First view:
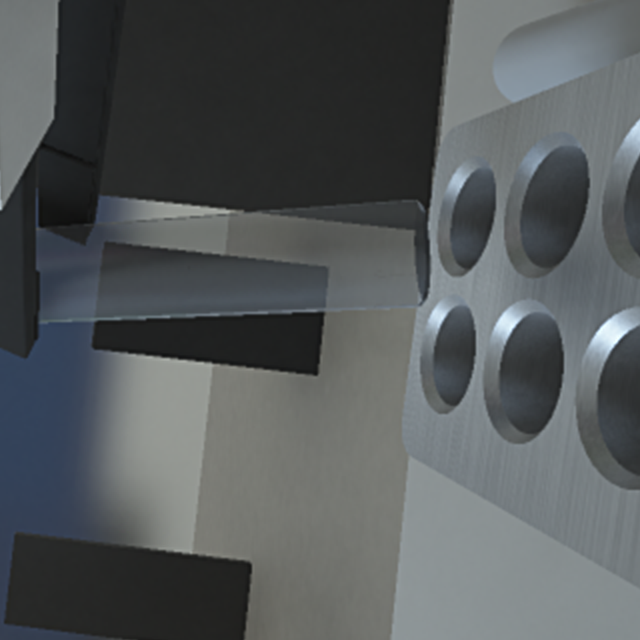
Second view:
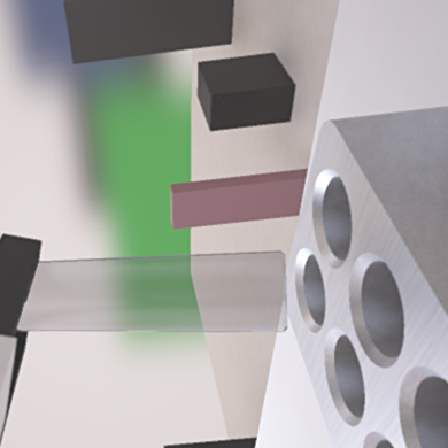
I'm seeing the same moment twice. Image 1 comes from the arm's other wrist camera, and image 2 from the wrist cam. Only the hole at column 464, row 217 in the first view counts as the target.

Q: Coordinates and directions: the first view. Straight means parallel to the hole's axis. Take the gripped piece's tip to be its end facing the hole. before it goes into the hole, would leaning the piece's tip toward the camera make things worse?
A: yes

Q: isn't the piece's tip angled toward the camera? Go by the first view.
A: yes

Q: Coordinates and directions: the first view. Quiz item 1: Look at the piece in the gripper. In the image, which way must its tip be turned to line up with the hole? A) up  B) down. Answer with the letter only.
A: B

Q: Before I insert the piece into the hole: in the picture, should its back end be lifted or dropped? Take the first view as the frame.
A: Lifted

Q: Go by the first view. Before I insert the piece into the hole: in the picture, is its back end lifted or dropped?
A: Dropped

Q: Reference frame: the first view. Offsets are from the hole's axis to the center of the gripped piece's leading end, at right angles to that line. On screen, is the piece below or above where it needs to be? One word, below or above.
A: below

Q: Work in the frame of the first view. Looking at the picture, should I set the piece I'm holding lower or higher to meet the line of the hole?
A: higher

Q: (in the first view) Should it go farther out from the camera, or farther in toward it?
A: Farther out from the camera, 15.3 mm.
